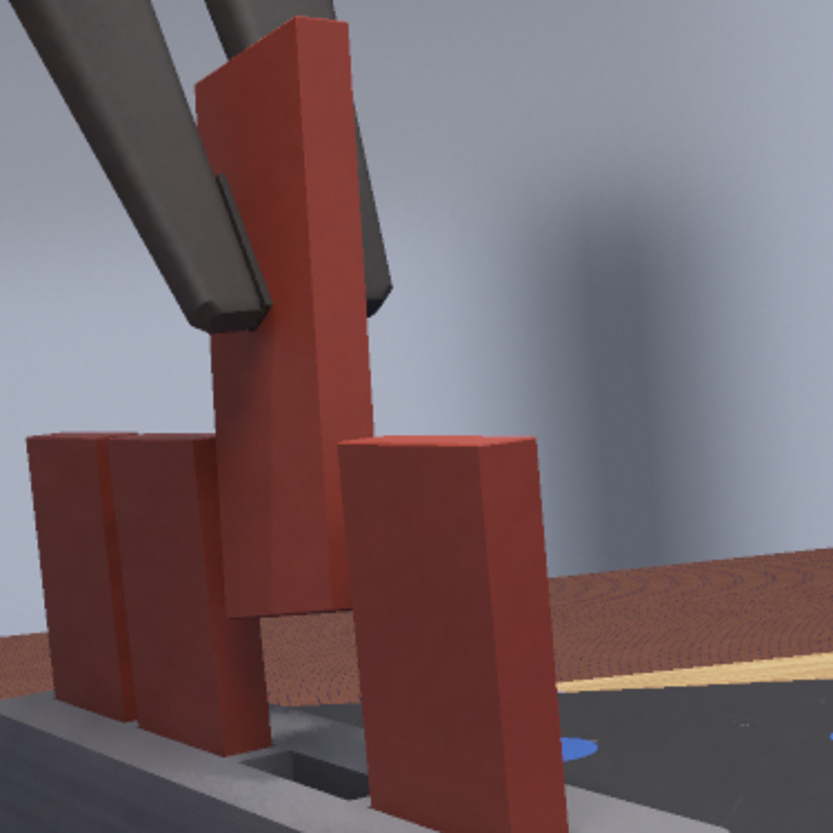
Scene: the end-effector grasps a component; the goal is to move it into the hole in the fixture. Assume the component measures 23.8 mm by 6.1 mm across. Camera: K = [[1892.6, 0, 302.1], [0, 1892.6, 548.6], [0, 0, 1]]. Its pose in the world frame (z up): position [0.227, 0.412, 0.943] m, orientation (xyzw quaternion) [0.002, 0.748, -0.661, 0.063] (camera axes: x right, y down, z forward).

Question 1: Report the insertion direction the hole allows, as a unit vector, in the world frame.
[0.00, 0.00, -1.00]
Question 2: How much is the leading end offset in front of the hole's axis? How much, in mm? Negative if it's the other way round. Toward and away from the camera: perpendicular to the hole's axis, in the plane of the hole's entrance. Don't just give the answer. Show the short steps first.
Leading end at x=302, y=614, hole at x=318, y=774
Gap along the axis ≈ 17.1 mm
Pushed straight in, it lands at x=318, y=774
Its miss has a component of 0.2 px toward the viewer
Scale that way ≈ 2.25 px/mm
Offset = 0.2 / 2.25 = 0.1 mm
=> 0.1
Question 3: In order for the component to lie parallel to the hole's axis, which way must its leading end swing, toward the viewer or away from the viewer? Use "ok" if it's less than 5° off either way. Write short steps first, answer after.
If it were straight, the component would be seen about 81° from end-on
It's seen about 91° from end-on
Its top leans 91 - 81 = 10° away from the viewer, so its leading end points toward the viewer
=> Away
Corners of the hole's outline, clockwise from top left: x=236, y=762, x=290, y=750, x=407, y=787, x=348, y=801
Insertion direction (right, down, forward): [0.10, 0.99, 0.12]
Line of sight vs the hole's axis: 76°
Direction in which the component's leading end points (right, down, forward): [0.06, 1.00, -0.04]
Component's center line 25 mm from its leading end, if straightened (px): x=278, y=375
